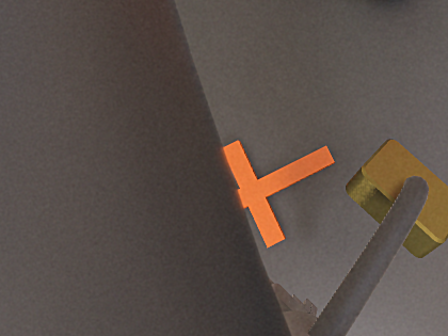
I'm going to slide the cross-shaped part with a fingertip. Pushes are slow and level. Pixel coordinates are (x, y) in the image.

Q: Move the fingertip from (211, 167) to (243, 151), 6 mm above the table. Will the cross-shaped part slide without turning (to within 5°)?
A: No.
